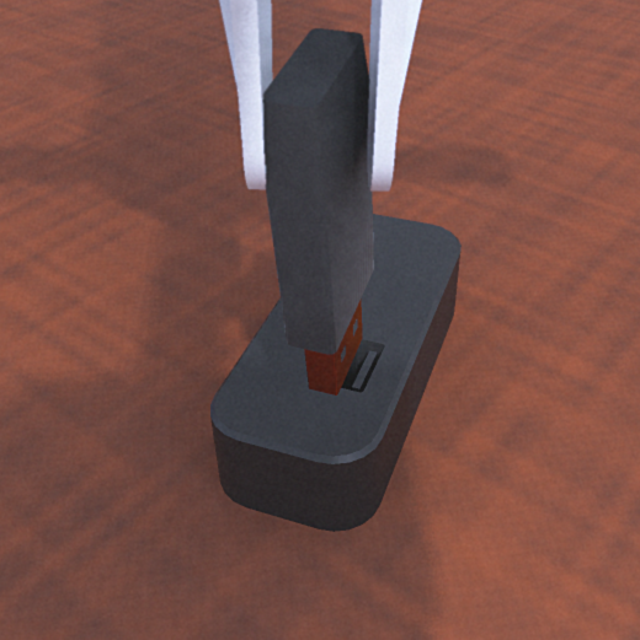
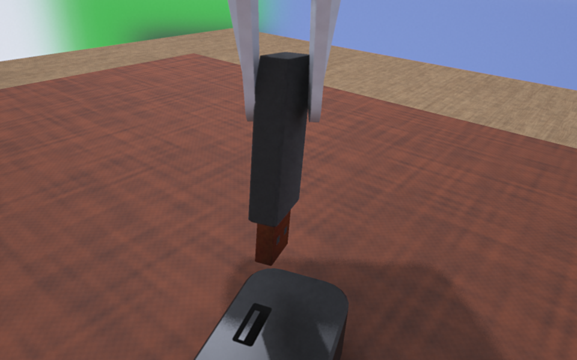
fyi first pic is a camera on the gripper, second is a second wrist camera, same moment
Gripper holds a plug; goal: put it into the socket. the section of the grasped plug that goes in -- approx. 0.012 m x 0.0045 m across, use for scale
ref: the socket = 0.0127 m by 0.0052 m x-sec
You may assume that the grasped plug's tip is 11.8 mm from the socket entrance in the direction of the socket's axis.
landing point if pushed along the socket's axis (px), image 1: [337, 418]

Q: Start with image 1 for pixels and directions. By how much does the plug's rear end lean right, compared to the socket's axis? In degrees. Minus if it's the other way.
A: -2

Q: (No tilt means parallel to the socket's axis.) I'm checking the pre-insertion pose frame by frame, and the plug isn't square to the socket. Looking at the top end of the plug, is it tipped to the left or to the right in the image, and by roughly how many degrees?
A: To the left, about 2°

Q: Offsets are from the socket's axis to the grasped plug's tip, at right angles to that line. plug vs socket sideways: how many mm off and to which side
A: 3.7 mm, left
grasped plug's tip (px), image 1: [336, 362]
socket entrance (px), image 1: [359, 364]
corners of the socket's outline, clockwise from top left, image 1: [357, 338], [385, 344], [362, 393], [332, 385]
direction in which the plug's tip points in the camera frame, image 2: [-0.08, 0.93, 0.36]

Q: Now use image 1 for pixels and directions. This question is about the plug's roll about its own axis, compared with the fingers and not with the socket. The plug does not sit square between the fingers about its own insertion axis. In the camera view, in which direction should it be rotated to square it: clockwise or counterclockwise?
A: Counterclockwise

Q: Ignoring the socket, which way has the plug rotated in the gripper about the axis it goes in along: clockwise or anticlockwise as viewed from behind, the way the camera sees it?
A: clockwise
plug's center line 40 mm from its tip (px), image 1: [319, 133]
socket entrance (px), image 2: [252, 323]

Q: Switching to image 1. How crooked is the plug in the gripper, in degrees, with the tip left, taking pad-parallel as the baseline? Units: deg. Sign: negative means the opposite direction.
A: -4
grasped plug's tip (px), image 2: [271, 252]
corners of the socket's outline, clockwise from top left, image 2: [253, 302], [272, 308], [251, 347], [231, 340]
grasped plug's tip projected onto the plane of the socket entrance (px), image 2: [271, 287]

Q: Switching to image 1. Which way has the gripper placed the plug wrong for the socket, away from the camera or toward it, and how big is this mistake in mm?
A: Toward the camera, 12.5 mm.

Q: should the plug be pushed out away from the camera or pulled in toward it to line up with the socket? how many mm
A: pushed out away from the camera, 12.5 mm

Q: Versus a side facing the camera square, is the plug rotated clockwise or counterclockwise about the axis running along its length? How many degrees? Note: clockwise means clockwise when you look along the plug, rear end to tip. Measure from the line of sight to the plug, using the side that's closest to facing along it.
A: clockwise, 22°
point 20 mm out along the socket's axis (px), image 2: [252, 258]
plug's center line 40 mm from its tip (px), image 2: [283, 95]

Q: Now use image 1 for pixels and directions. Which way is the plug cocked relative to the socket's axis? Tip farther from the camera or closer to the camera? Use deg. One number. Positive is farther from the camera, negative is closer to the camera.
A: +7

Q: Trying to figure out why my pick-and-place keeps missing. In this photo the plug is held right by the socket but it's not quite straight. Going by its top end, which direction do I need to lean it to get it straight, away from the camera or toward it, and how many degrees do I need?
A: Away from the camera, 7°
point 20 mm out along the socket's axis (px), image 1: [361, 268]

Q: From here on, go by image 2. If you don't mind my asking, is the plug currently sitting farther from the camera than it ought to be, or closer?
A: farther

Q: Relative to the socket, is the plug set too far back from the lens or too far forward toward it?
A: Too far back from the lens, 12.3 mm.
